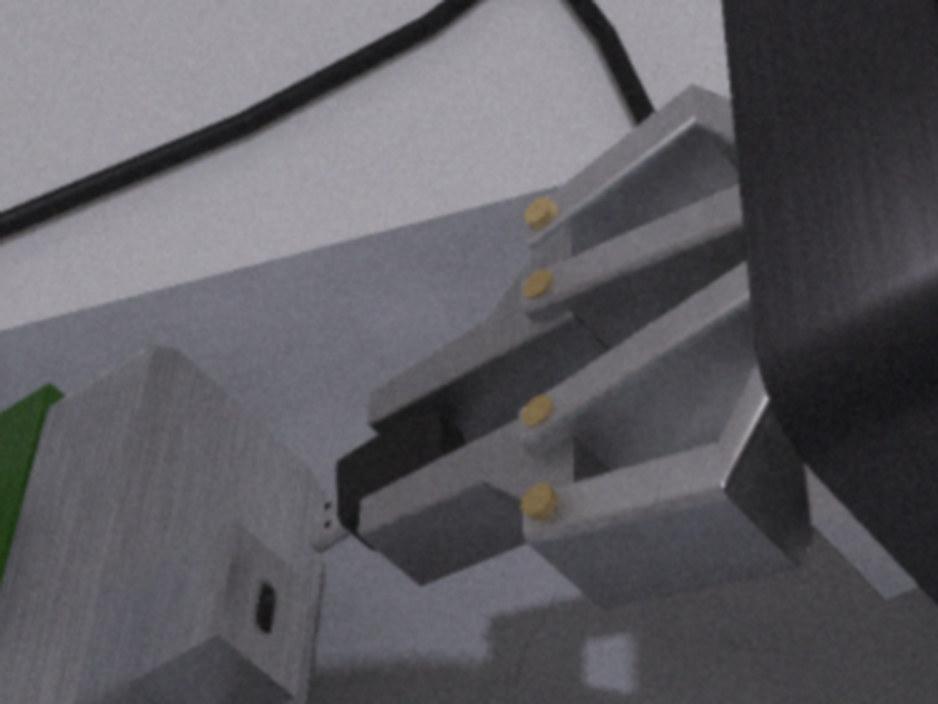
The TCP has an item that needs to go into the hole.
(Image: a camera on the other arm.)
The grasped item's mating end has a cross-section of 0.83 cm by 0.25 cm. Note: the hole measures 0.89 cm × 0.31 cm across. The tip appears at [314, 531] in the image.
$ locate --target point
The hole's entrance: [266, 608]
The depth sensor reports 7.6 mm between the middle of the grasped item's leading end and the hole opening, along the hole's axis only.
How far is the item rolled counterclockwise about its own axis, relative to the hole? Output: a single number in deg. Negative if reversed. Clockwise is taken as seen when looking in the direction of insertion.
3
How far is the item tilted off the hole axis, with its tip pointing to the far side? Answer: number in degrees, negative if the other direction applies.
-5
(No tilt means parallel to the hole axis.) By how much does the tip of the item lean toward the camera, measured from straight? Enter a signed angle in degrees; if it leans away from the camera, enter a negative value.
5°
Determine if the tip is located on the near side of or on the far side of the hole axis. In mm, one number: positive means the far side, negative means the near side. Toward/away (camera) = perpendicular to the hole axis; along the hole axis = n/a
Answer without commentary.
8.2
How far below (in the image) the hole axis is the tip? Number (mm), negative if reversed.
-6.0
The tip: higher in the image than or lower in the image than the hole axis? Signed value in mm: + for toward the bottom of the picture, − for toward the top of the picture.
-6.0
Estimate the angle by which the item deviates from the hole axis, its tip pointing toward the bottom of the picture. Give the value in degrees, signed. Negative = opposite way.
3
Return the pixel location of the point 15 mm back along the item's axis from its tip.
[400, 478]
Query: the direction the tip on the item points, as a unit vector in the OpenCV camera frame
[-0.81, 0.49, 0.31]
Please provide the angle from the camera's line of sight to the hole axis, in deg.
58
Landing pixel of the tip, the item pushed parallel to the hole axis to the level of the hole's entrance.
[273, 554]
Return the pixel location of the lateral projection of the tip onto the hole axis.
[308, 585]
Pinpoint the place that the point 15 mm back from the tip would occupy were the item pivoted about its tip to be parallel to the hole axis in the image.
[399, 485]
